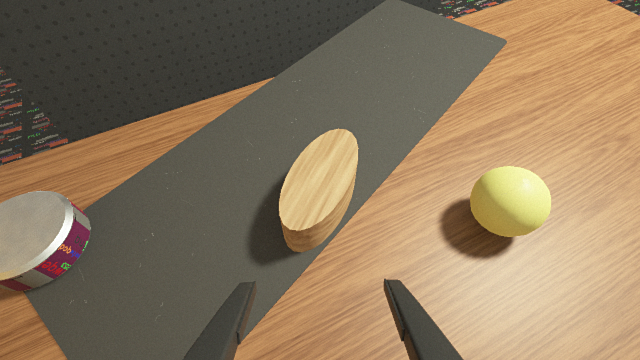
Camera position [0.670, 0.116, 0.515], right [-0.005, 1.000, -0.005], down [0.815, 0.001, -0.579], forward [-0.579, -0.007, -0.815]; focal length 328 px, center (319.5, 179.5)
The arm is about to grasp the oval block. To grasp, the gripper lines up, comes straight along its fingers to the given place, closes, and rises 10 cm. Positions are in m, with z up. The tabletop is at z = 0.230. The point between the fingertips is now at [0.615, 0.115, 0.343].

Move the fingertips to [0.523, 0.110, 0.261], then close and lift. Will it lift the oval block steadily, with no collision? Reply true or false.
true
